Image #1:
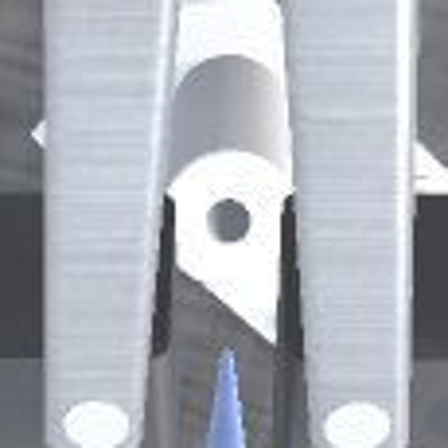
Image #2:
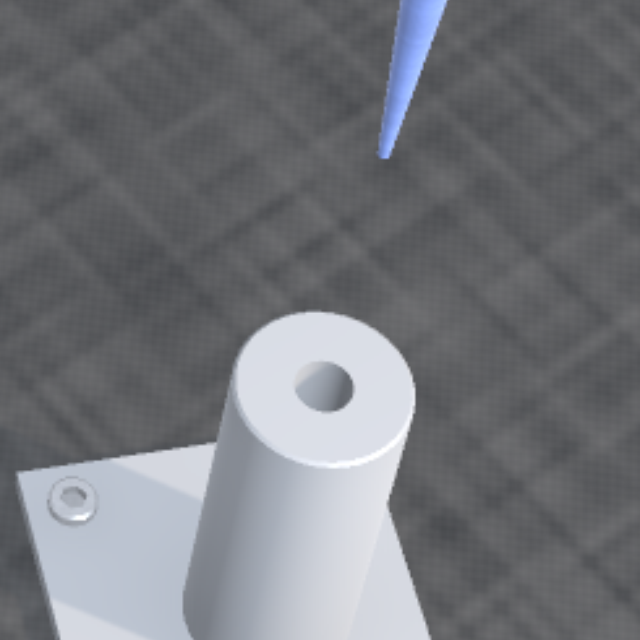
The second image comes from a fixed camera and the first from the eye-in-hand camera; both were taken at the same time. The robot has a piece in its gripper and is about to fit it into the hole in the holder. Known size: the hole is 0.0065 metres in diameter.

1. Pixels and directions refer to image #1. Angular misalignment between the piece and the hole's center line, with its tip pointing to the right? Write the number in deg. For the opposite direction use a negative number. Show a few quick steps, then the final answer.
Tip at [226, 353]
20 mm back along its center line: [226, 434]
If it were straight, that would be at [226, 434]
The difference has a component of 0.0 px to the right
At about 9.3 px/mm, that's 0.0 / 9.3 = 0.0 mm
Its back end leans asin(0.0 / 20) = 0° that way
=> 0

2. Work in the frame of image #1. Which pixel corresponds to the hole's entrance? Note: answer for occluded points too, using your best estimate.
[228, 221]

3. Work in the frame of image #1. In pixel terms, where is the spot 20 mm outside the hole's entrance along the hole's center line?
[227, 277]

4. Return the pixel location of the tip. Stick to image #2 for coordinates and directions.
[383, 153]

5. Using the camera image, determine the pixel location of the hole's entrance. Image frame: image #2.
[324, 386]

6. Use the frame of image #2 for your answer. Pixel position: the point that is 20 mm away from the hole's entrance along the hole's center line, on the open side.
[350, 282]

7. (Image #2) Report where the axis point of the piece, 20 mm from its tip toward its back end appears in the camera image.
[415, 31]

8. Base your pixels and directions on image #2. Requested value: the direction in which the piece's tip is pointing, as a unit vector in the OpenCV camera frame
[-0.06, 0.63, 0.77]

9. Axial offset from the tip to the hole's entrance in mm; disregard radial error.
43.0 mm

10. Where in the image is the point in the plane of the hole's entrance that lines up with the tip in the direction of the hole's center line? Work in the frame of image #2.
[323, 386]

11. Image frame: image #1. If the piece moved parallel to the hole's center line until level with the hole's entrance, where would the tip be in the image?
[228, 221]

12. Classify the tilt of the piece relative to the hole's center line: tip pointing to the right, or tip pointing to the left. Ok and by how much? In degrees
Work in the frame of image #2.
0°
